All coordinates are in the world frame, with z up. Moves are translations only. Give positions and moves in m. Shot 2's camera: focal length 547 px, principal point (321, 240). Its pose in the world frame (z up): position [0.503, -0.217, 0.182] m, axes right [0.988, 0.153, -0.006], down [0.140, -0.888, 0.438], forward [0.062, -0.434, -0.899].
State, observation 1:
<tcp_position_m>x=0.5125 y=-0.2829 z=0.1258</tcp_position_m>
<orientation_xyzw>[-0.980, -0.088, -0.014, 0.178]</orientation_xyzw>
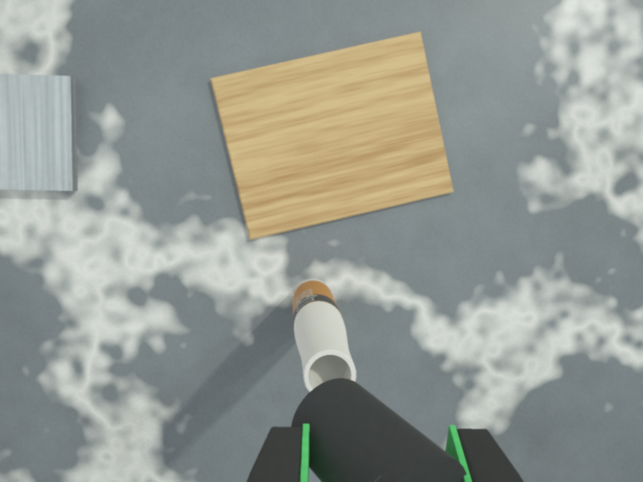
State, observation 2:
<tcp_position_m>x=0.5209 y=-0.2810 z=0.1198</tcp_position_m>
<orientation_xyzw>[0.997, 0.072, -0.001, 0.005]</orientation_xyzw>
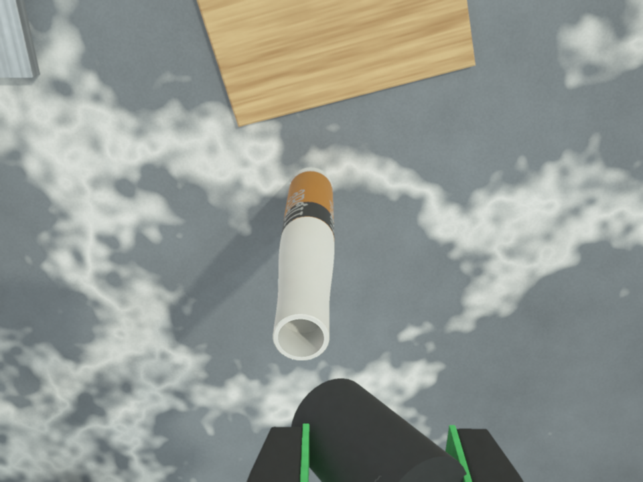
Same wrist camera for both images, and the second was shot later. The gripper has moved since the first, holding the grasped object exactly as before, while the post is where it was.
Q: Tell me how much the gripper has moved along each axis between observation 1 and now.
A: x=0.0084 y=0.0019 z=-0.0060

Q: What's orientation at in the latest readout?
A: [0.997, 0.072, -0.001, 0.005]

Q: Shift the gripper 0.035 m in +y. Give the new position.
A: x=0.5209 y=-0.2460 z=0.1198

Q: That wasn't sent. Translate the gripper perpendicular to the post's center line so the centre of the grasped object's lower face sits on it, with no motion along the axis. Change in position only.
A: x=-0.0058 y=-0.0008 z=0.0000
